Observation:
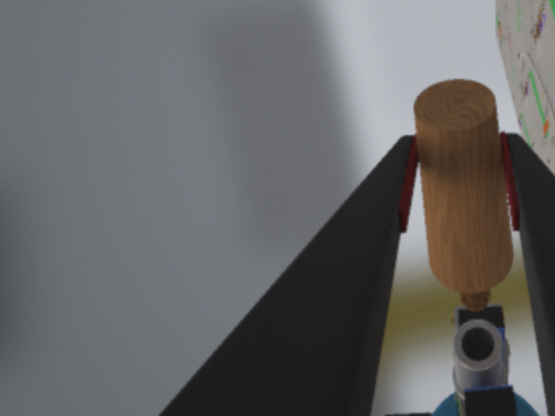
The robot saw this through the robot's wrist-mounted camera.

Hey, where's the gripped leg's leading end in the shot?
(475, 297)
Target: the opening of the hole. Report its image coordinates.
(477, 343)
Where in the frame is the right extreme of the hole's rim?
(494, 343)
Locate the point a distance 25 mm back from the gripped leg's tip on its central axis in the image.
(470, 251)
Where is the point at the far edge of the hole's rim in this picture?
(477, 326)
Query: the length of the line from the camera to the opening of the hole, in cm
19.2 cm
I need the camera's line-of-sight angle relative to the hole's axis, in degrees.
24°
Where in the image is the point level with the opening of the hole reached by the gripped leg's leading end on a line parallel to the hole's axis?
(476, 324)
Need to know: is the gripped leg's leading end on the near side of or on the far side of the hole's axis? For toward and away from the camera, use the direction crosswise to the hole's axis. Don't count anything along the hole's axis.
far side
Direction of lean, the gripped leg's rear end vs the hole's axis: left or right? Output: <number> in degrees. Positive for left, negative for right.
2
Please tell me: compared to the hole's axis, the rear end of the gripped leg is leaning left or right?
left
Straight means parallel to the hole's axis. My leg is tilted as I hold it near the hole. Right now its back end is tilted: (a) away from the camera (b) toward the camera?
a
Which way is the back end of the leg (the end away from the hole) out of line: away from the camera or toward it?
Away from the camera
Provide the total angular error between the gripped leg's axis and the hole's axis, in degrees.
3°
